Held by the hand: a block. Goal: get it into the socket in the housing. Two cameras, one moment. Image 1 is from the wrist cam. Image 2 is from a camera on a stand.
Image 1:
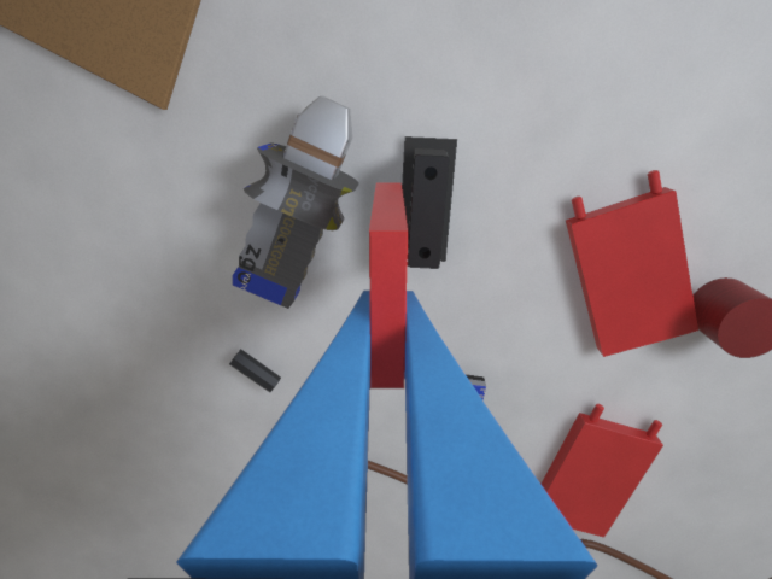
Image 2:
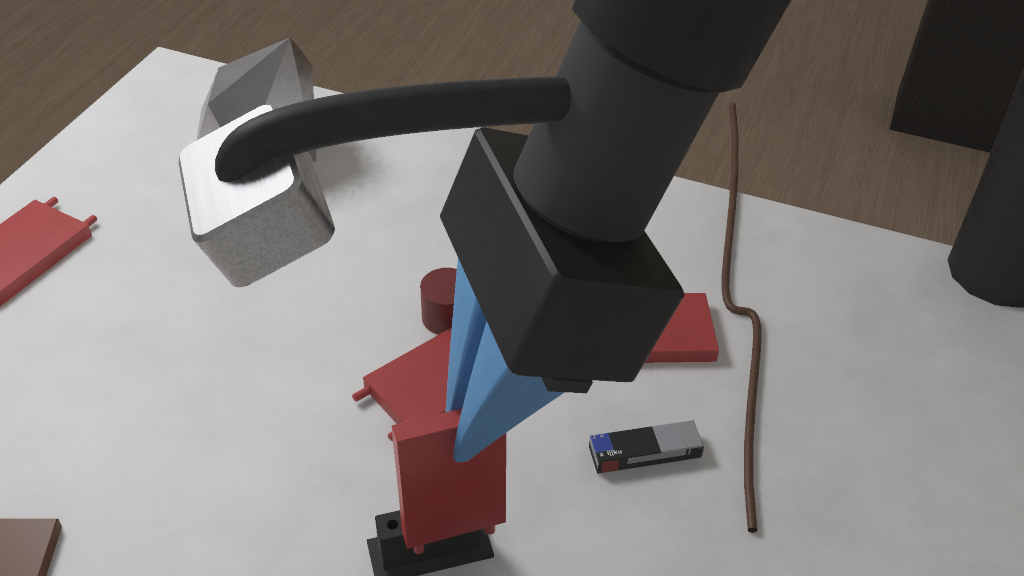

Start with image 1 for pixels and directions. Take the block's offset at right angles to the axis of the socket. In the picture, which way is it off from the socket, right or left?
left
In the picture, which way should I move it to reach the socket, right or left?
right
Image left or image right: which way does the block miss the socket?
Image left
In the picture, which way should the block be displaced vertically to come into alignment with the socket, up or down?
Up
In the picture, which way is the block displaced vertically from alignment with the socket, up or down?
Down
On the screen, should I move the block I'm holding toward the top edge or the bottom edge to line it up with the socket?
top
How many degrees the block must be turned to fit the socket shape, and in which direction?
2° clockwise
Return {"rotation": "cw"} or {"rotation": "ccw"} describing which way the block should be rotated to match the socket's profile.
{"rotation": "cw"}
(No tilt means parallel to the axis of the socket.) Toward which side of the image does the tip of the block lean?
Left
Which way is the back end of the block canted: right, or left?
It's canted right.
